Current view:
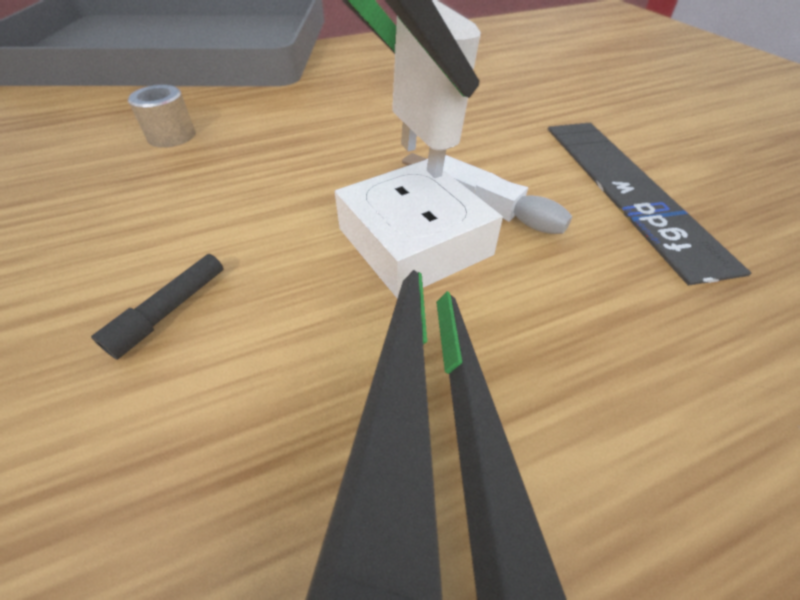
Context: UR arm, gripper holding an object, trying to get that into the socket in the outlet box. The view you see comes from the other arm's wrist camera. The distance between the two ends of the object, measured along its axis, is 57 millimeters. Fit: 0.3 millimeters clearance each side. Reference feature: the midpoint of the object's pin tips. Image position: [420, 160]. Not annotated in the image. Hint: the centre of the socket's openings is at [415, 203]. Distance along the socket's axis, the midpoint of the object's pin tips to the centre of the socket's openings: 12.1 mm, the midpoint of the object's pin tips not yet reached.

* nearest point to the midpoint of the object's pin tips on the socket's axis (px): [415, 178]
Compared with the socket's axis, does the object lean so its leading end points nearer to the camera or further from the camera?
further
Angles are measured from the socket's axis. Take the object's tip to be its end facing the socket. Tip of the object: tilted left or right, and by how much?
Left by 4°
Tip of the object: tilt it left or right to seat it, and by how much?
Right by 4°
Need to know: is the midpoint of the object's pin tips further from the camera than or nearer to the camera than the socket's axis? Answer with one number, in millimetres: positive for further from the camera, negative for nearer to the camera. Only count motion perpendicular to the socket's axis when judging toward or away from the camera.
14
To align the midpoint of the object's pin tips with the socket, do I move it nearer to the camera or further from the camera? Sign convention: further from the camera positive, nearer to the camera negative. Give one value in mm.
-14
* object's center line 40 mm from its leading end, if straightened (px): [424, 61]
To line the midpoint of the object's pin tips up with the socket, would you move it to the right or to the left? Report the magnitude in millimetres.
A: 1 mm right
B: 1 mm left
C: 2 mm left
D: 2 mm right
C
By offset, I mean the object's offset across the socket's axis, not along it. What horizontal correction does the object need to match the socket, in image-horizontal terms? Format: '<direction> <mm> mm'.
left 2 mm
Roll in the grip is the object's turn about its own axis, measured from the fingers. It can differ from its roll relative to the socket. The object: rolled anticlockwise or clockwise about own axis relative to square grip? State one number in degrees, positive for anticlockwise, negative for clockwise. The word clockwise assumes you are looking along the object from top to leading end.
-2
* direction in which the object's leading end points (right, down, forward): [-0.06, 0.62, 0.78]
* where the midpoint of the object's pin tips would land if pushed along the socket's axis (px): [419, 184]
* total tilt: 5 degrees
